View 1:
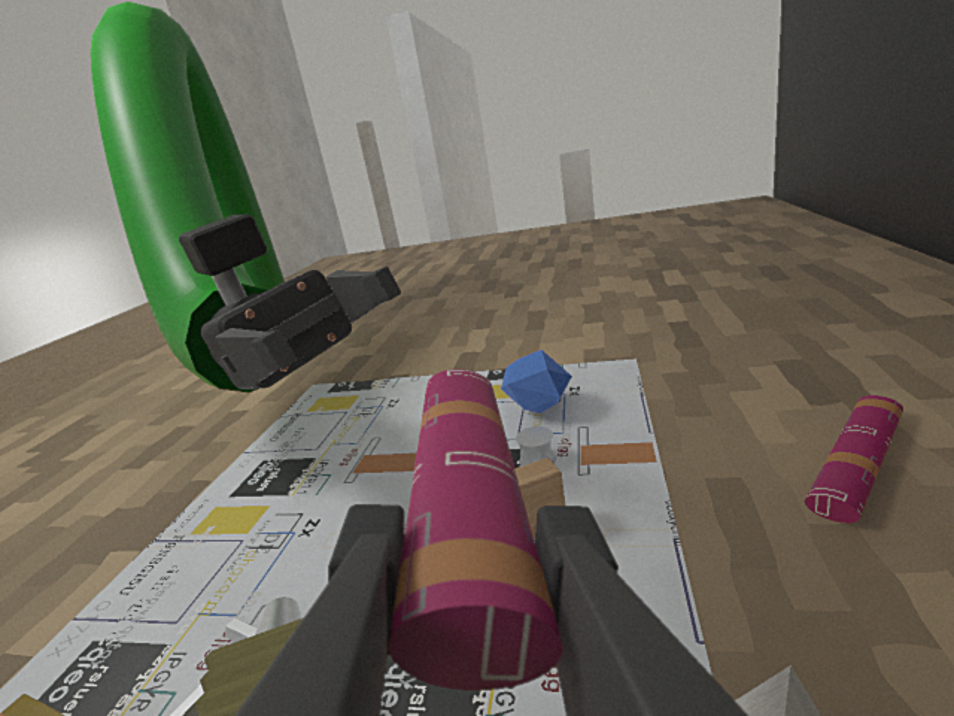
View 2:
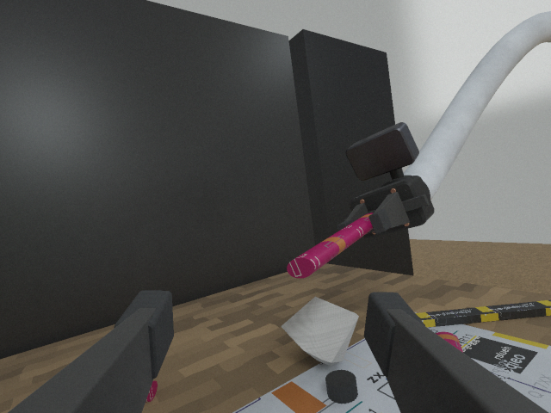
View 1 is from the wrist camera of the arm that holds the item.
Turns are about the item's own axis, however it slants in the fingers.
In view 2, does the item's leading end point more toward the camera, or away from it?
Toward
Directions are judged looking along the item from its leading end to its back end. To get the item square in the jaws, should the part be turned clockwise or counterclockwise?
Clockwise
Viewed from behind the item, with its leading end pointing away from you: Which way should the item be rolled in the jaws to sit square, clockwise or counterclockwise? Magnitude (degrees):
3° counterclockwise
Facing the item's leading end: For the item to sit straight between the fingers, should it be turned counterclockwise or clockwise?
Clockwise
